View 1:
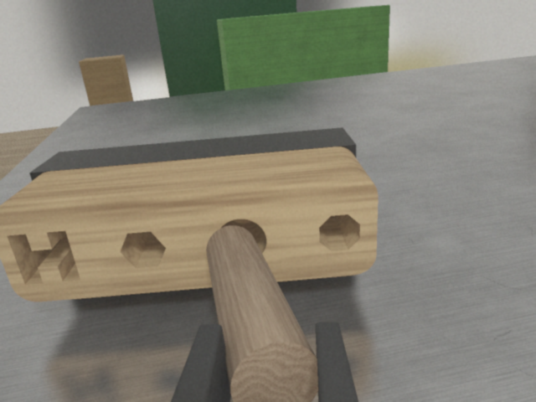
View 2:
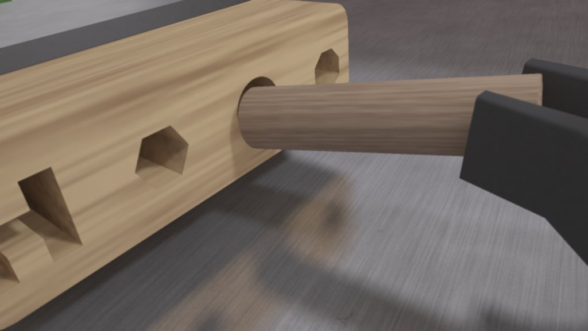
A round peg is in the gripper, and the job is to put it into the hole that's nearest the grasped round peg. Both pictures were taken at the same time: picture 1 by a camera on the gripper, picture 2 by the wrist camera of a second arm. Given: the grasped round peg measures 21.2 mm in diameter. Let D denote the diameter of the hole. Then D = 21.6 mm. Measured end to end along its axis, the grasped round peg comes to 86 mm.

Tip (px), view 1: (231, 249)
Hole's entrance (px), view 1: (241, 241)
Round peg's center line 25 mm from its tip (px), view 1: (239, 273)
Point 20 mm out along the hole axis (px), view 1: (239, 267)
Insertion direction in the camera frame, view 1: [-0.03, -0.40, 0.91]
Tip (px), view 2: (257, 118)
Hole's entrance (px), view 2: (259, 107)
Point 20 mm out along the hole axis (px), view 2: (303, 118)
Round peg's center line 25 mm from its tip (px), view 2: (321, 117)
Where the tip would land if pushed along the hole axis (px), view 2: (251, 116)
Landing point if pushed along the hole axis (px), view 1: (231, 246)
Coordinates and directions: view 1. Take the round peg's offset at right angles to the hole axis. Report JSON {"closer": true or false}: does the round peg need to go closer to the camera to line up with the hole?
{"closer": true}
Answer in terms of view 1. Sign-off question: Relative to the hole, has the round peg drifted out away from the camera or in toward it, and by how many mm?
Out away from the camera, 2.6 mm
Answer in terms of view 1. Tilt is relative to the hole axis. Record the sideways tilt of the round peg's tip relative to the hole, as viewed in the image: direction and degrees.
Left, 9°
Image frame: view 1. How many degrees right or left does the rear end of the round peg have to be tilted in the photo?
9° left.
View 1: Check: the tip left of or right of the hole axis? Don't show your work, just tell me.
Left
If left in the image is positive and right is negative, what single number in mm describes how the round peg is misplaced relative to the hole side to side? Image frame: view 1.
+3.8 mm
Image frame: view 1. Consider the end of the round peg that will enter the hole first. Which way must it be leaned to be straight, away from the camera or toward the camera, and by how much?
Toward the camera, 10°
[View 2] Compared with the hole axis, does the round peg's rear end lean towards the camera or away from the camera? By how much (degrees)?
5° away
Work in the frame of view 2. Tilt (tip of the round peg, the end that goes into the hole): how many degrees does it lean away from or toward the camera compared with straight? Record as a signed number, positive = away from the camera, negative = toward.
-5°
